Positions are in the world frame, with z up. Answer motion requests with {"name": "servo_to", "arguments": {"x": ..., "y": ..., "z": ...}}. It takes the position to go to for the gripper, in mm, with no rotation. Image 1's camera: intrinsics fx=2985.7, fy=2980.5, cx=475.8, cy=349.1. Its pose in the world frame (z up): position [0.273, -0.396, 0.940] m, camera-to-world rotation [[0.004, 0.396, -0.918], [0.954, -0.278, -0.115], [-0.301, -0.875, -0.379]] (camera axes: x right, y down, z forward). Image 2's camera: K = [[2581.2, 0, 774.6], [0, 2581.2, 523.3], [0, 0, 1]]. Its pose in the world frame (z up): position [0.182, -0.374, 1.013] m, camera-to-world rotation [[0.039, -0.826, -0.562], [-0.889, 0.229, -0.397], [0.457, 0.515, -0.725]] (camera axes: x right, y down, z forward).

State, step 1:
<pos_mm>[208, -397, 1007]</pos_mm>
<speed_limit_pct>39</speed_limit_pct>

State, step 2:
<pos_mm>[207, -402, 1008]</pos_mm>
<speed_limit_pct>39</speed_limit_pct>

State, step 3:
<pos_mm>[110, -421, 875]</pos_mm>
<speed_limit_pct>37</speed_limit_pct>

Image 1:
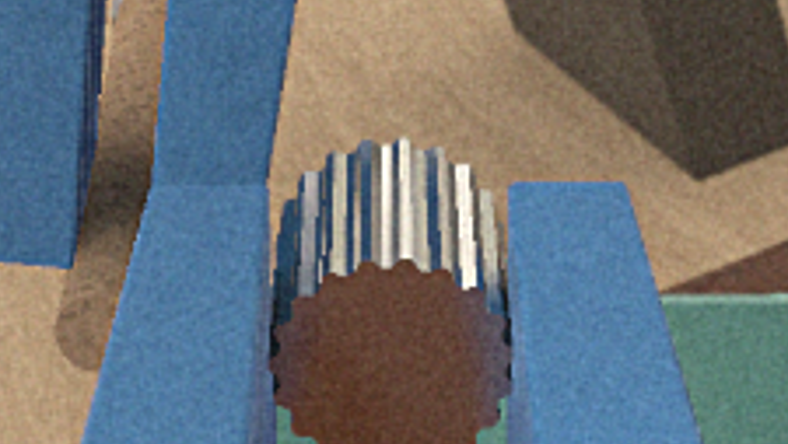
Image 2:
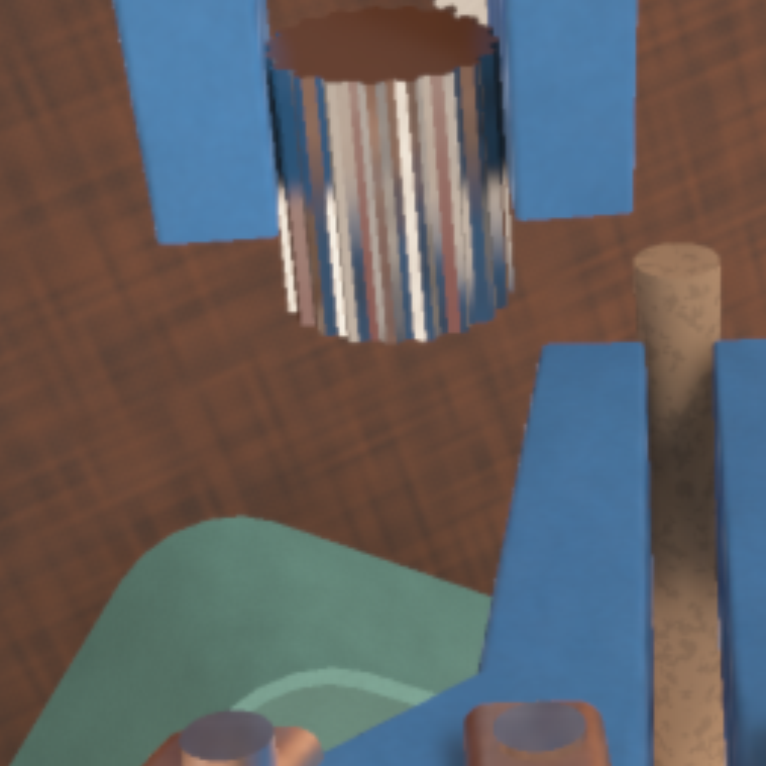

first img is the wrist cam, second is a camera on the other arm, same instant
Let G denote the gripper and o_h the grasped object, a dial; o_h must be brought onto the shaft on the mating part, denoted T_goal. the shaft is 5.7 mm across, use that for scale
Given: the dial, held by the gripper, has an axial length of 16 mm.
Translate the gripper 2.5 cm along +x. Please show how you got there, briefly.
Now at [110, -421, 875]
Move by [25, 0, 0]
x: 110 + 25 = 135
y: -421 + 0 = -421
z: 875 + 0 = 875
Answer: {"name": "servo_to", "arguments": {"x": 135, "y": -421, "z": 875}}
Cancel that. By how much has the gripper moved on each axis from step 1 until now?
[-98, -24, -132]
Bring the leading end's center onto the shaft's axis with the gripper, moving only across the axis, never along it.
{"name": "servo_to", "arguments": {"x": 110, "y": -441, "z": 874}}
